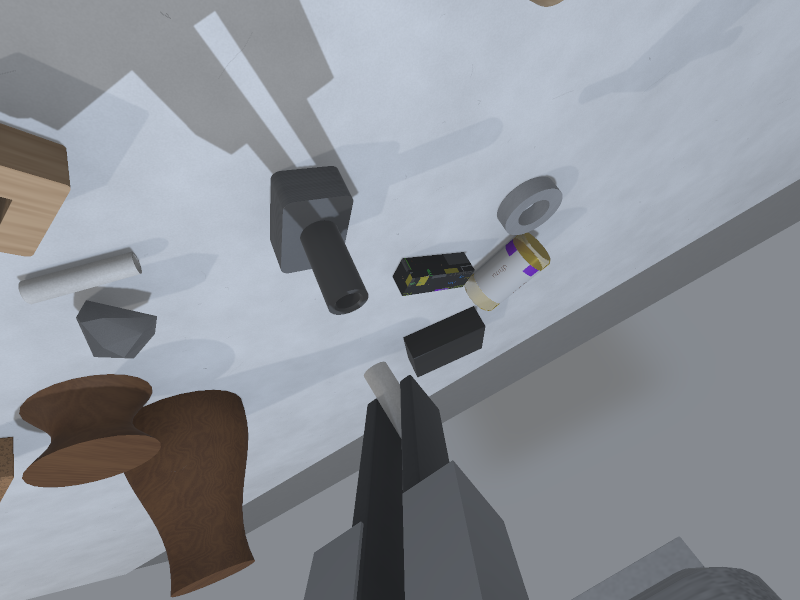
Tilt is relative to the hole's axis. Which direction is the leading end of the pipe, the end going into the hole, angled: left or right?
left
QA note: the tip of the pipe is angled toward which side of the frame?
Left
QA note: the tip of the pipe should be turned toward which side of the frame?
Right
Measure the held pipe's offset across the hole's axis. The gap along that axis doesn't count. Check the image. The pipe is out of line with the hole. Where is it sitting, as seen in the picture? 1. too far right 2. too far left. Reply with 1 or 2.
2
